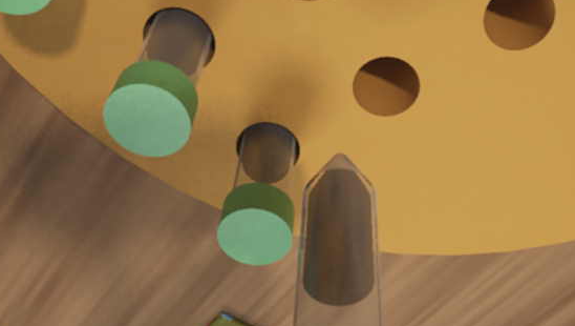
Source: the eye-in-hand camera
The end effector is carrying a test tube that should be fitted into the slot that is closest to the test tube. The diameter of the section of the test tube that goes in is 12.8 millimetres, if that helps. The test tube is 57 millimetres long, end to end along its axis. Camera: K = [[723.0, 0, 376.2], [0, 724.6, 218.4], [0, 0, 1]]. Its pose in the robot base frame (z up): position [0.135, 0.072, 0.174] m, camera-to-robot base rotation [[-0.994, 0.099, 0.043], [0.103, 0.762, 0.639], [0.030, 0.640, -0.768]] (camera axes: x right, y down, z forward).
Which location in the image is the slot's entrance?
(386, 87)
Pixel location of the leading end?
(340, 160)
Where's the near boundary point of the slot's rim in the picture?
(385, 56)
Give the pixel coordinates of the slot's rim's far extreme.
(386, 116)
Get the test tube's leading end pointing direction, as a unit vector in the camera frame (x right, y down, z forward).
[-0.03, -0.64, 0.77]
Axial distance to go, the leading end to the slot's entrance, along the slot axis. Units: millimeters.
34 mm
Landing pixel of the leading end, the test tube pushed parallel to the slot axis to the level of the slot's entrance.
(341, 70)
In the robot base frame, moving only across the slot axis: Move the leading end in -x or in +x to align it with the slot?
-x
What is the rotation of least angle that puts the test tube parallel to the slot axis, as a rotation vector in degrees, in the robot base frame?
[0, 0, 0]
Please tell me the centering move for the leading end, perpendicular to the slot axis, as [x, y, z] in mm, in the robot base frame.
[-9.4, 5.4, 0.0]
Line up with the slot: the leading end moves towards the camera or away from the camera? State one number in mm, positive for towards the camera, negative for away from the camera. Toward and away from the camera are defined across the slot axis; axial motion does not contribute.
-5
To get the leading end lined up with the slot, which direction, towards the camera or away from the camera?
away
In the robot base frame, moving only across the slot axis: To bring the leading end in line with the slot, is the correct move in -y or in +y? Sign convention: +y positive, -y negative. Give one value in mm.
+5
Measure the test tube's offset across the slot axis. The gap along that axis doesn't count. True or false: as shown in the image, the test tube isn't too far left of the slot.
False
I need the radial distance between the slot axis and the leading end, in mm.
11
